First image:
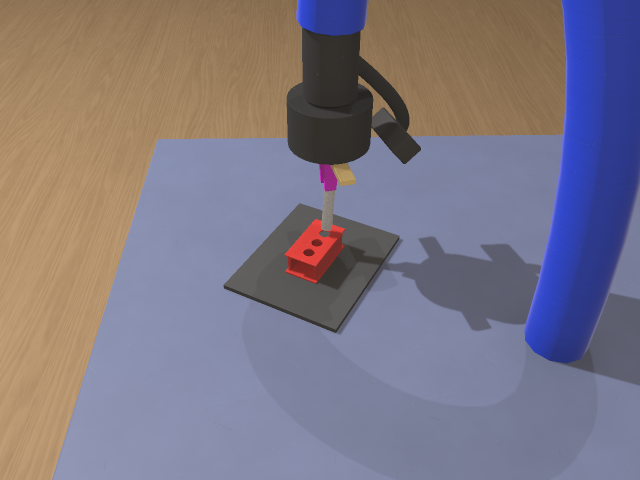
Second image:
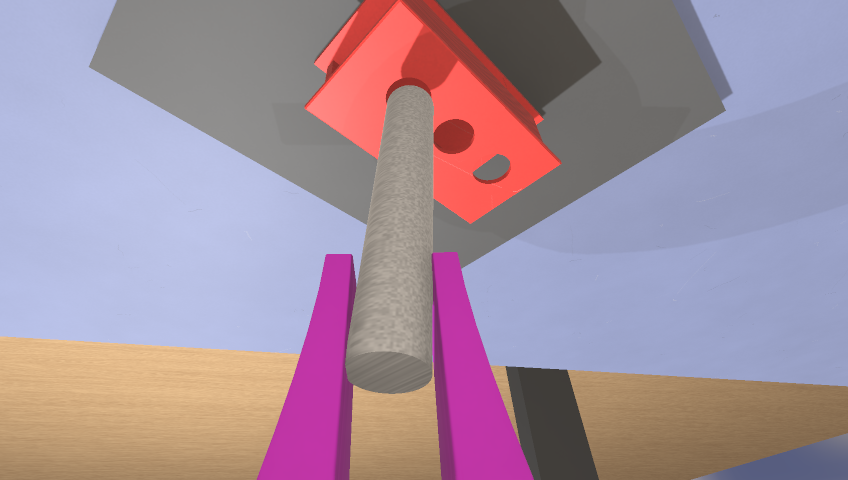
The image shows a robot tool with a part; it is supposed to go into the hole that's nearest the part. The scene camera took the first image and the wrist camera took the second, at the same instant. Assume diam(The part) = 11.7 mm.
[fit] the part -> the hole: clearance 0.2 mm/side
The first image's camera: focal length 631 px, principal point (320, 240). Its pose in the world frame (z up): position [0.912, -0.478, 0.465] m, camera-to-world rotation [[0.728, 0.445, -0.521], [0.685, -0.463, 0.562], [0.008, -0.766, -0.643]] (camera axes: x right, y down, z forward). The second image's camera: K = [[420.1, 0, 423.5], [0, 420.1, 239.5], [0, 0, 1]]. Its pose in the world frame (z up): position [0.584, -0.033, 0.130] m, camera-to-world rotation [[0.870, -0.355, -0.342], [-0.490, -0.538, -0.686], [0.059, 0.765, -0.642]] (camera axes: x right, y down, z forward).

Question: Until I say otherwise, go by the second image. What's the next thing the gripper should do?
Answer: Swing the part's back end 4° to the right and 5° further from the camera, pivoting on its tip. Move the part 2.0 mm further from the camera. Then push it straight in.
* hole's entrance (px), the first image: (324, 233)
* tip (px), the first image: (326, 228)
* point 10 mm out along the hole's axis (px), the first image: (324, 226)
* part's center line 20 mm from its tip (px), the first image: (327, 212)
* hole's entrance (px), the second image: (408, 99)
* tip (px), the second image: (410, 107)
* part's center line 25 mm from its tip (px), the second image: (405, 167)
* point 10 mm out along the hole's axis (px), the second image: (410, 121)
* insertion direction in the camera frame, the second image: [-0.06, -0.76, 0.64]
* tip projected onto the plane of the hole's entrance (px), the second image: (409, 92)
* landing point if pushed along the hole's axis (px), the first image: (326, 233)
